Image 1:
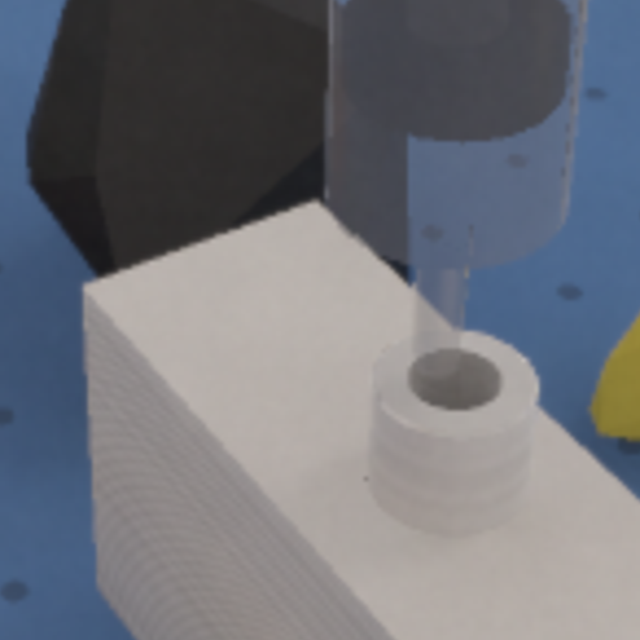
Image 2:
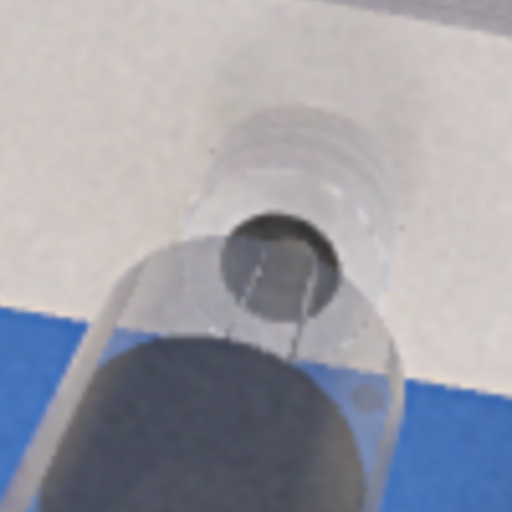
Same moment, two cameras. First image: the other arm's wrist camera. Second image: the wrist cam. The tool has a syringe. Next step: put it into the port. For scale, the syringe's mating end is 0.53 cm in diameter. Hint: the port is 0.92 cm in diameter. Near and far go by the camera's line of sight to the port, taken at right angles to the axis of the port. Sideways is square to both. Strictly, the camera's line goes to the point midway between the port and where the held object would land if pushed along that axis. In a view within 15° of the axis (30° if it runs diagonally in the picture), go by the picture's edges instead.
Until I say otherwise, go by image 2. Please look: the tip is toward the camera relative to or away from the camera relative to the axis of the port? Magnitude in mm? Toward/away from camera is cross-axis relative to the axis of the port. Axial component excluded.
toward, 2 mm
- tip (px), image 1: (436, 362)
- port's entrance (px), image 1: (454, 379)
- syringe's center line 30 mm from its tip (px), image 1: (451, 103)
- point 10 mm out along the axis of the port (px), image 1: (459, 297)
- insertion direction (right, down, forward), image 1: [0.03, 0.82, 0.57]
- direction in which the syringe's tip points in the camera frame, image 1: [0.03, 0.82, 0.58]
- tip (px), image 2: (291, 263)
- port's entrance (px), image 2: (280, 268)
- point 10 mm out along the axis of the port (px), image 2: (259, 326)
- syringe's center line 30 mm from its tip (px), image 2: (220, 453)
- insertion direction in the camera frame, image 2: [0.00, -0.57, 0.82]
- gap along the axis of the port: 2 mm
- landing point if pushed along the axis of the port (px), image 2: (295, 252)
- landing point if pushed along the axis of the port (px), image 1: (435, 379)
